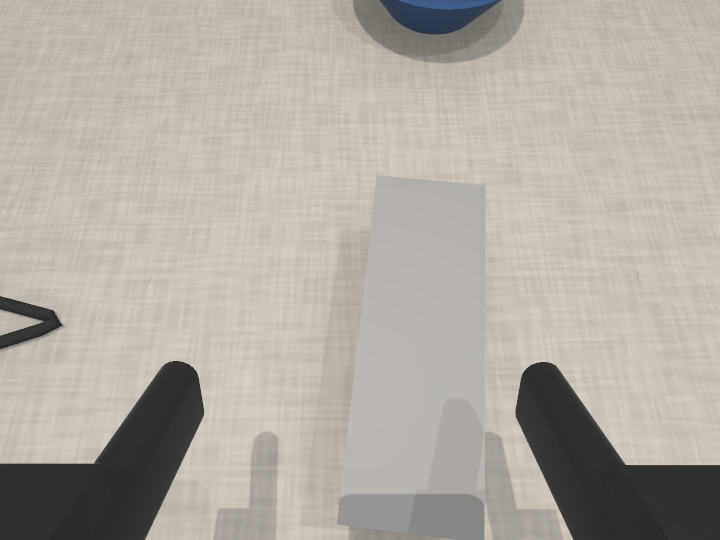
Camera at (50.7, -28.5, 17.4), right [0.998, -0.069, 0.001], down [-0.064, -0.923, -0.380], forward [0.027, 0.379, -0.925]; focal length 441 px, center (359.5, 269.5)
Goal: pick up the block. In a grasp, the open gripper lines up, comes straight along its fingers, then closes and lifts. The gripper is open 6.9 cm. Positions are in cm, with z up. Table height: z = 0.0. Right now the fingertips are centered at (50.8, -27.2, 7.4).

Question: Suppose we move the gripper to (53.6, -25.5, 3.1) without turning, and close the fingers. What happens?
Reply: It's held firmly, and lifts cleanly.

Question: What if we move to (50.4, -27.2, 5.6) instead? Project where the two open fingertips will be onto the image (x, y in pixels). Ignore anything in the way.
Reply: (211, 399) and (478, 399)

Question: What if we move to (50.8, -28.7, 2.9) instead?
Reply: (248, 457) and (477, 457)

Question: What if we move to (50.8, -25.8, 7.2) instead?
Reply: (209, 328) and (500, 329)

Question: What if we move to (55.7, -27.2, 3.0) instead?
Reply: (404, 396) and (622, 396)
